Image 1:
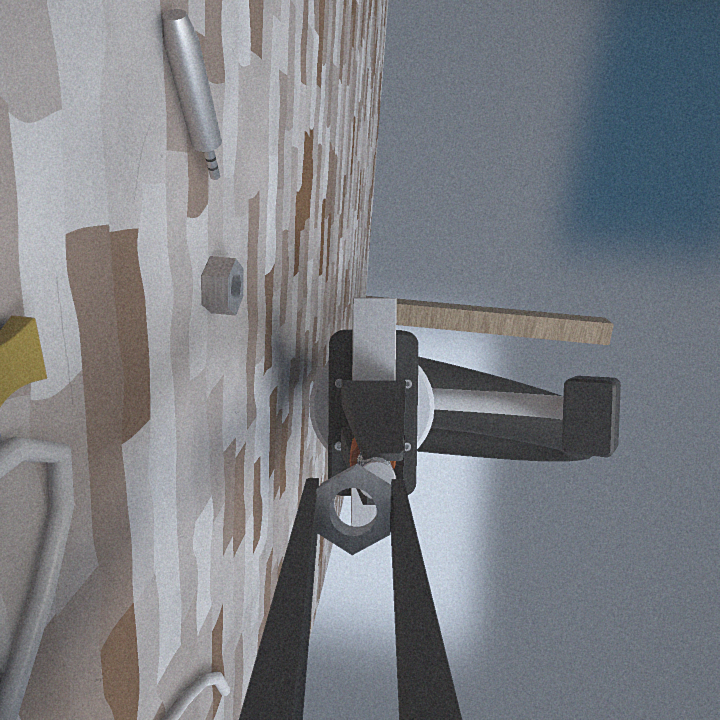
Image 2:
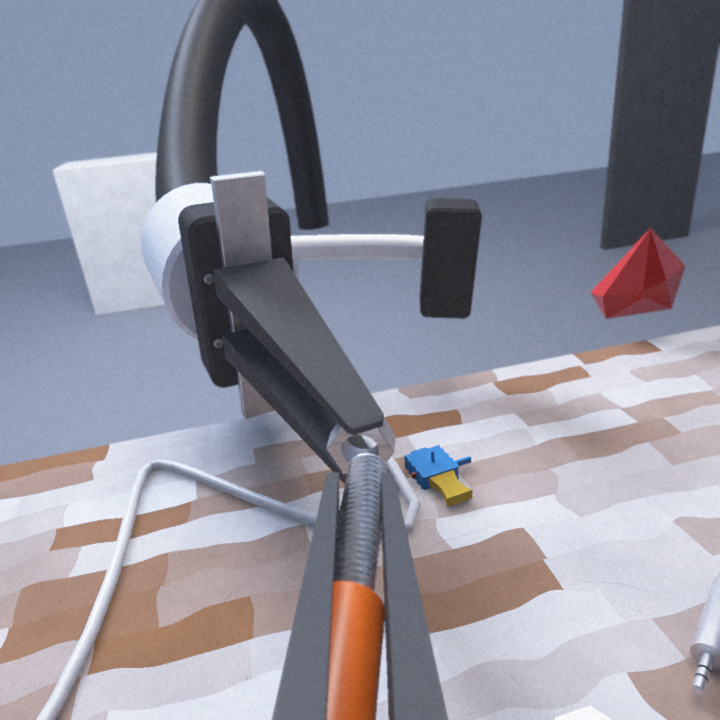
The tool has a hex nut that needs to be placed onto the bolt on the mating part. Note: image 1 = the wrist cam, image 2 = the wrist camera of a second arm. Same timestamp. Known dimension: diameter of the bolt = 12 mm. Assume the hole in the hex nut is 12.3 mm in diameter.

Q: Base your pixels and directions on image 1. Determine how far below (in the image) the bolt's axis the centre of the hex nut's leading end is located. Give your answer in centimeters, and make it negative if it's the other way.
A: +0.42
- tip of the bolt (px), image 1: (376, 480)
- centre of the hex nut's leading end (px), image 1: (356, 504)
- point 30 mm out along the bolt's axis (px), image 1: (380, 499)
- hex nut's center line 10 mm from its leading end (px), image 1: (352, 511)
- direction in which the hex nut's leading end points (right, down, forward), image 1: [0.08, 0.04, 1.00]
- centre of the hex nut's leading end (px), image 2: (360, 451)
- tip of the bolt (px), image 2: (368, 468)
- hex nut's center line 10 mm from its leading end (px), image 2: (363, 434)
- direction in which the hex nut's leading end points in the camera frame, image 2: [-0.11, 0.43, -0.90]
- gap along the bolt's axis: 1.49 cm
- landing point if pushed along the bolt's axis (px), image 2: (354, 482)
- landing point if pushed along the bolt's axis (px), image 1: (356, 494)
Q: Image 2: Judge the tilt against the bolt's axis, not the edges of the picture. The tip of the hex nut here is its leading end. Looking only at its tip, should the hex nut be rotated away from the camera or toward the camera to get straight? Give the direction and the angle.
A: Away from the camera, 5°
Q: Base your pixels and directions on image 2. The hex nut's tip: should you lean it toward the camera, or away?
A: away
